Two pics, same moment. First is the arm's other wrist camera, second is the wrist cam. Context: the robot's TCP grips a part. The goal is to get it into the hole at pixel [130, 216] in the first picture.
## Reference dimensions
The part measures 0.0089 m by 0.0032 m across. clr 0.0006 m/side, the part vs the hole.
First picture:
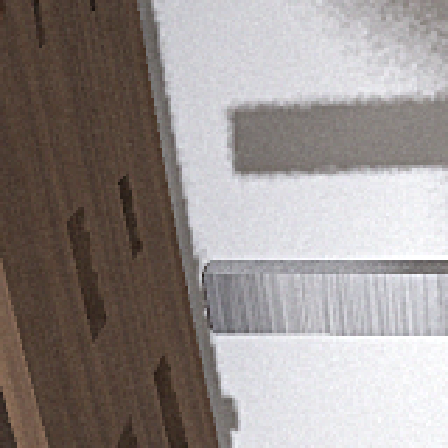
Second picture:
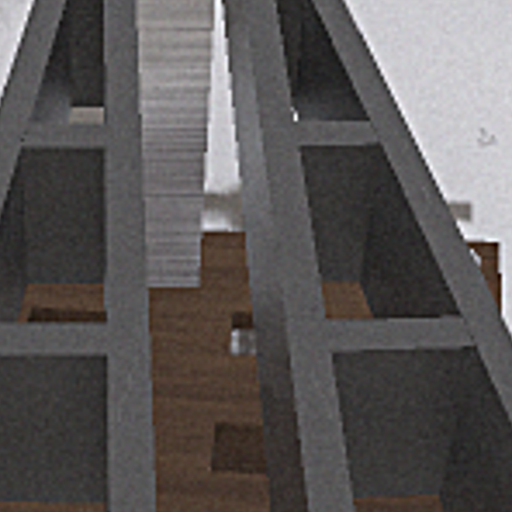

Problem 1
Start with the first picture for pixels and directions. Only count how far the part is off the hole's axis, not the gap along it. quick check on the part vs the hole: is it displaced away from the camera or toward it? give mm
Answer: away from the camera, 3.8 mm
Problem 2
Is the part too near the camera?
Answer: No
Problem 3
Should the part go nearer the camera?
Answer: Yes
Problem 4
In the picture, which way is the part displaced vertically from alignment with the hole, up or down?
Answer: Down
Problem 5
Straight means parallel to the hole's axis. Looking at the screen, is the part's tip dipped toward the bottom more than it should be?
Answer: No
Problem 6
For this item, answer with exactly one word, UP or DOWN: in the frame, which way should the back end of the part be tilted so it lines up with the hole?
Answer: UP
